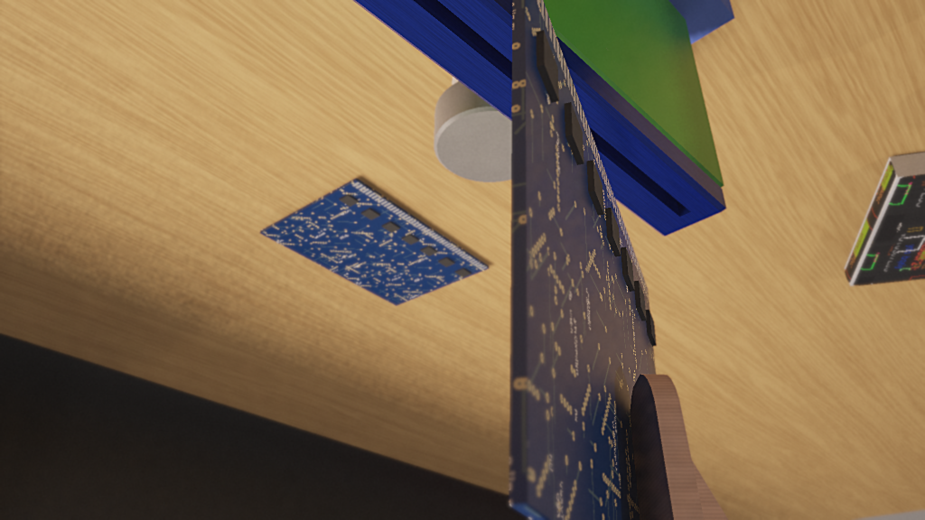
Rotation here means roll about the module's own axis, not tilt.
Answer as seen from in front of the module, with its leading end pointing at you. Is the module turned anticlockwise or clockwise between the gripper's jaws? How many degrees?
21° clockwise
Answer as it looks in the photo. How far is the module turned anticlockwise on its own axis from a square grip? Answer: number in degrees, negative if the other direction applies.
+21
